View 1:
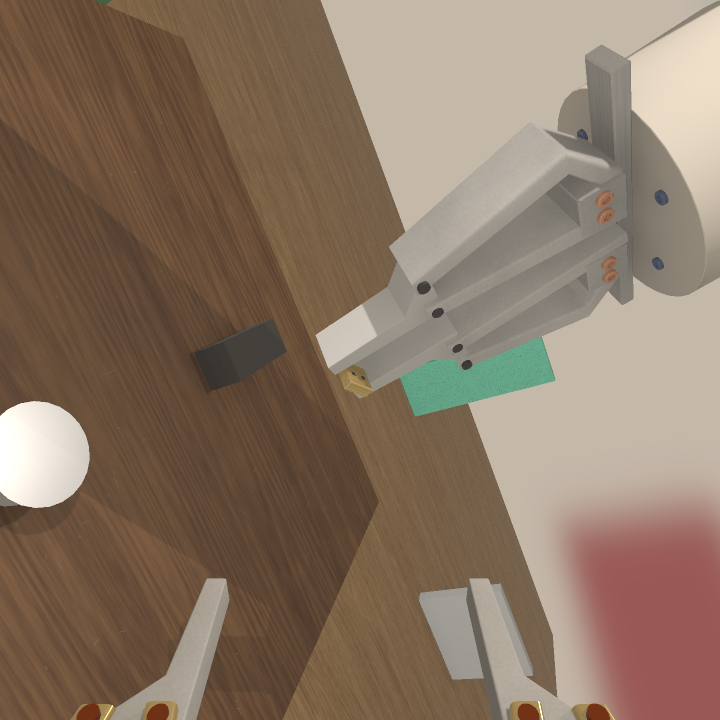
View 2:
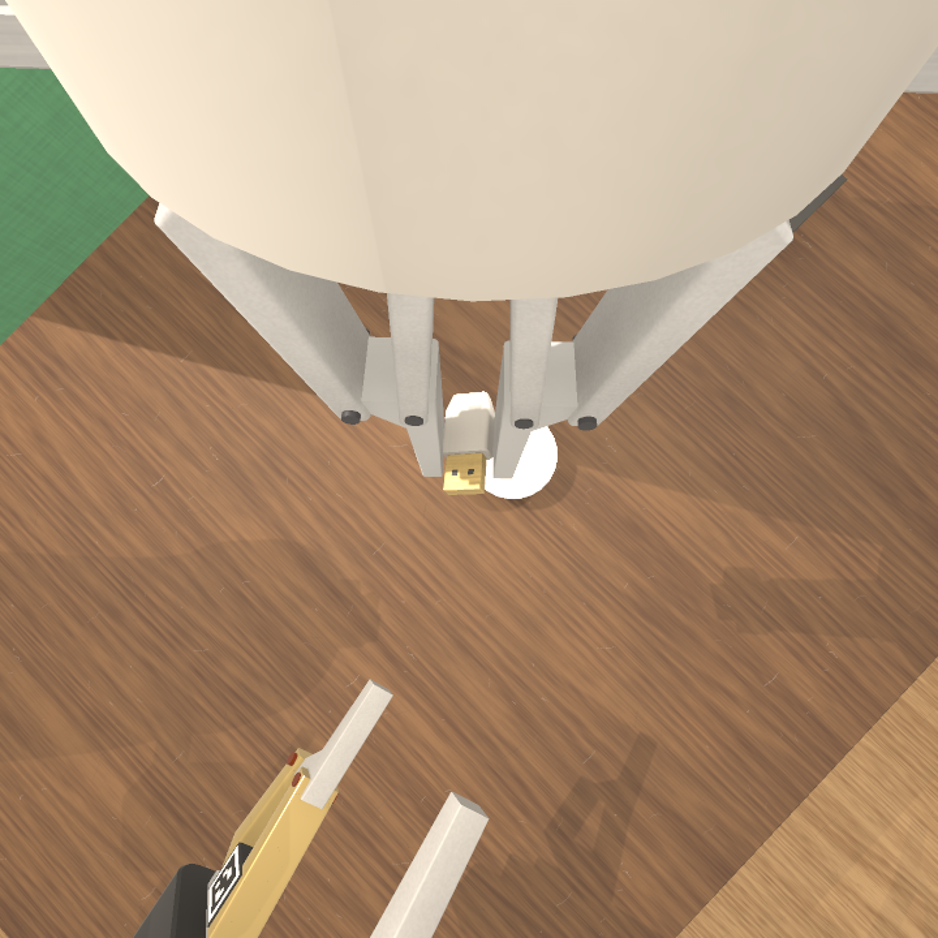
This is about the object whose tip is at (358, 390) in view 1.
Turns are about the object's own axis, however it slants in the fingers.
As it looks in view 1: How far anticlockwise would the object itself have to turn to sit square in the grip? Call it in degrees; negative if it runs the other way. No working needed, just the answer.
-20
